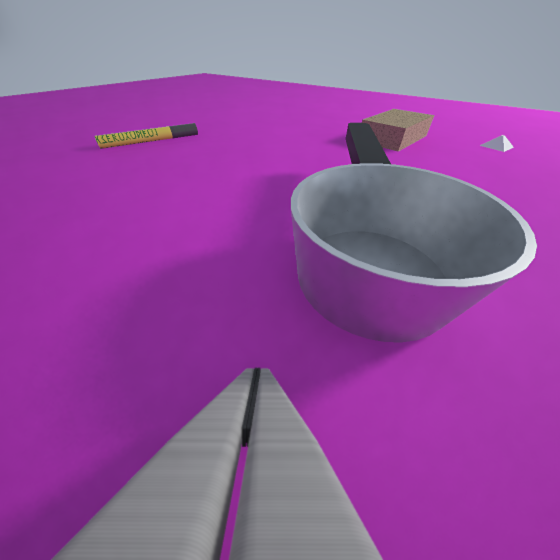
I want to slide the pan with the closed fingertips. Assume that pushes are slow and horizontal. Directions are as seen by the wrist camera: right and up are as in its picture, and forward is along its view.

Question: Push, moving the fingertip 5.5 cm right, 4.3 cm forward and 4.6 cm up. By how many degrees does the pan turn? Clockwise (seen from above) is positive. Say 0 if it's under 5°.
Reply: 0
